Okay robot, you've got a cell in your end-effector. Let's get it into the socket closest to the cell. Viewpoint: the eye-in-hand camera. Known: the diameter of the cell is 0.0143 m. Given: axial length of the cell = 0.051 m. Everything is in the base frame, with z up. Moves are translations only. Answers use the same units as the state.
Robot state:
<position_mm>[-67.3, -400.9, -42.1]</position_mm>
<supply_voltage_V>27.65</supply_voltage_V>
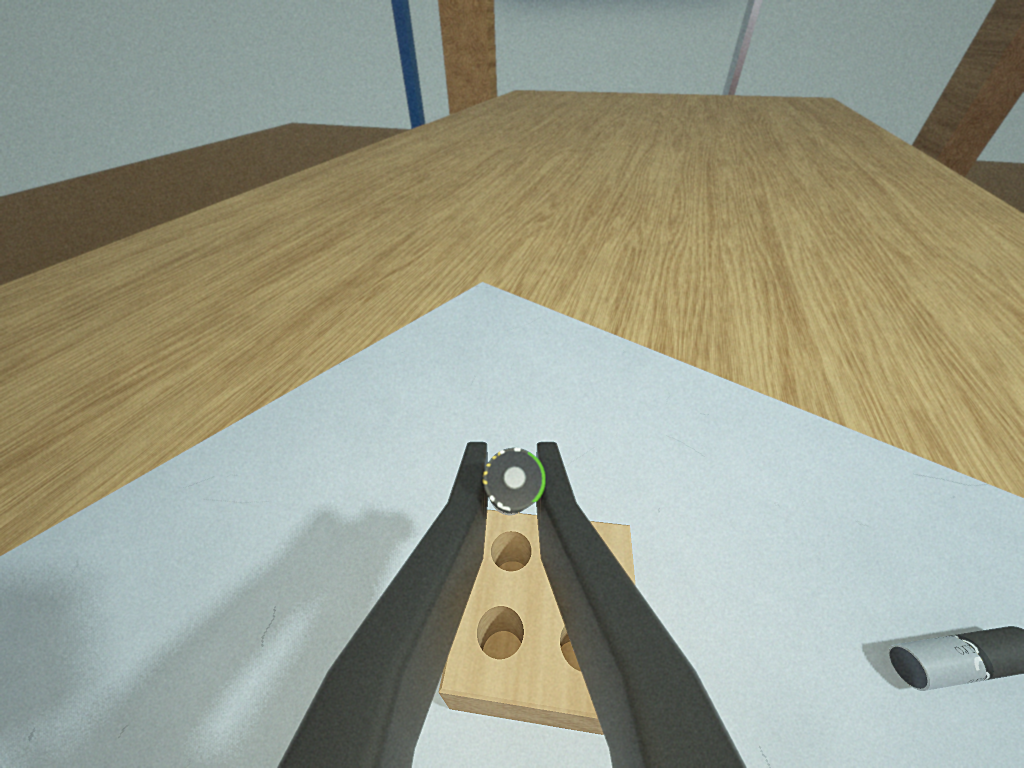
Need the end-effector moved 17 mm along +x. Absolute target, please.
[-50.3, -400.9, -42.1]
